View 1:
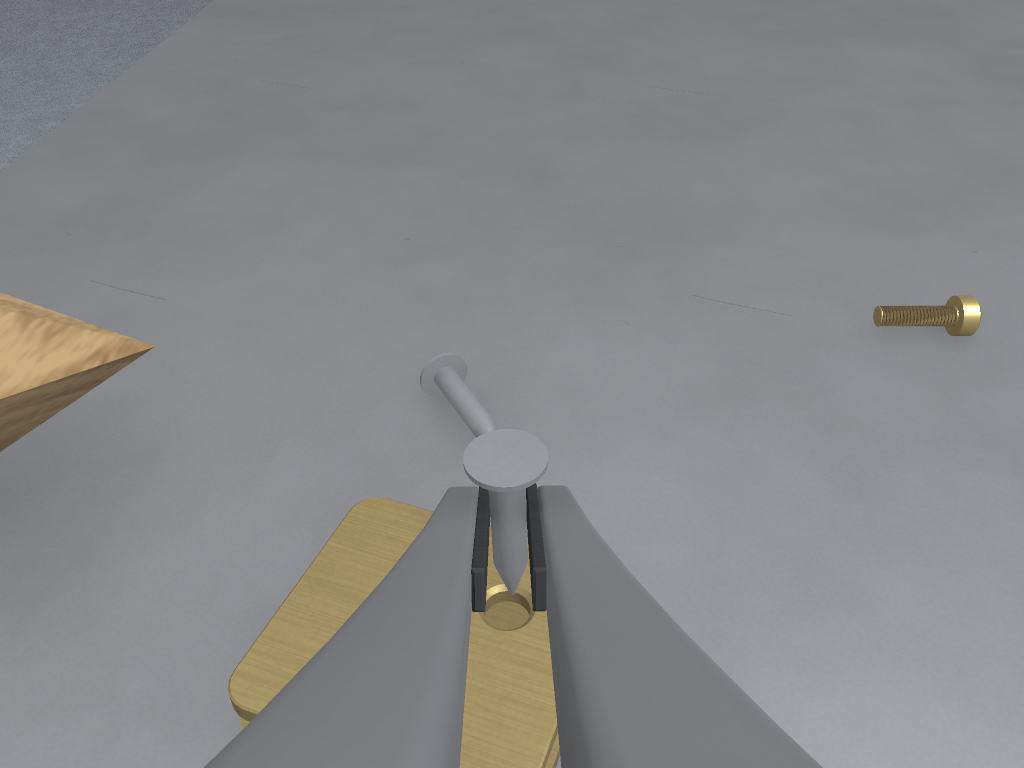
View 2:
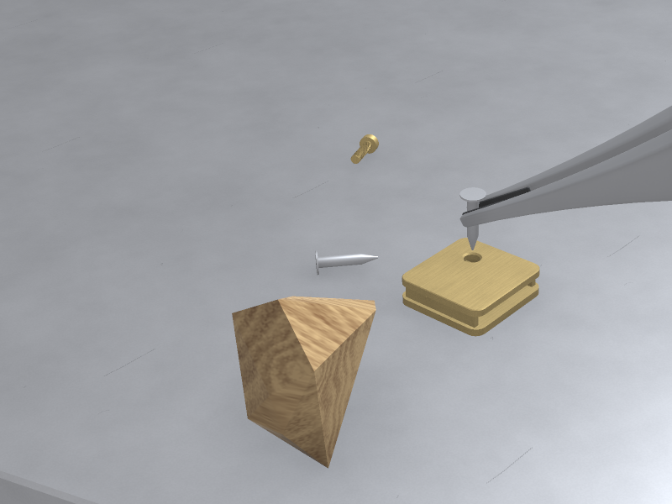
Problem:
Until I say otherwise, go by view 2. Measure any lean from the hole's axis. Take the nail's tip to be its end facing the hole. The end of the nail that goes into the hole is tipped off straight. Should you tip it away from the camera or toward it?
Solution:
toward
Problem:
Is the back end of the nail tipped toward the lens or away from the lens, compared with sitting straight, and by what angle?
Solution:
Toward the lens, 2°
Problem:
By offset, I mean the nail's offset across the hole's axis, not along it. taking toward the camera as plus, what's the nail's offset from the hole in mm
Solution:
-0.9 mm
